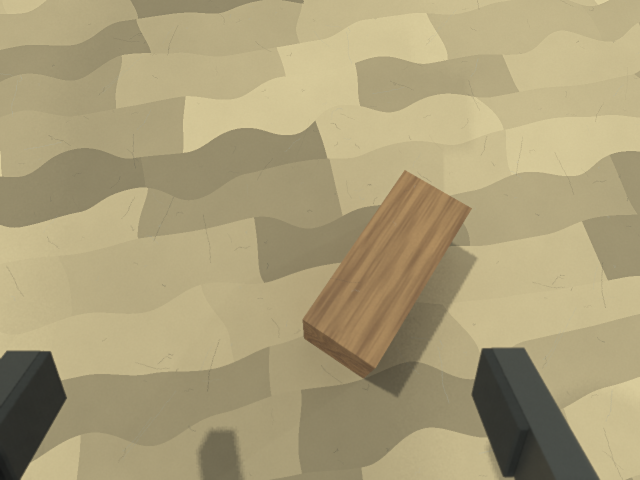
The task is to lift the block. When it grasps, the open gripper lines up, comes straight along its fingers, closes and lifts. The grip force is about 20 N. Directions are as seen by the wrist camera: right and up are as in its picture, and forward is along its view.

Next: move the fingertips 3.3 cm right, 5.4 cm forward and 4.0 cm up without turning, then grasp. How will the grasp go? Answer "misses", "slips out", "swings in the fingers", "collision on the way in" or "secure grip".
misses

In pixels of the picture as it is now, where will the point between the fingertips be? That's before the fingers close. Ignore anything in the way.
(376, 220)

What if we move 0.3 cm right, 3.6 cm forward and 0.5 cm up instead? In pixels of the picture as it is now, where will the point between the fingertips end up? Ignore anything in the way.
(290, 325)

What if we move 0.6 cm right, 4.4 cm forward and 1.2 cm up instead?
(302, 300)
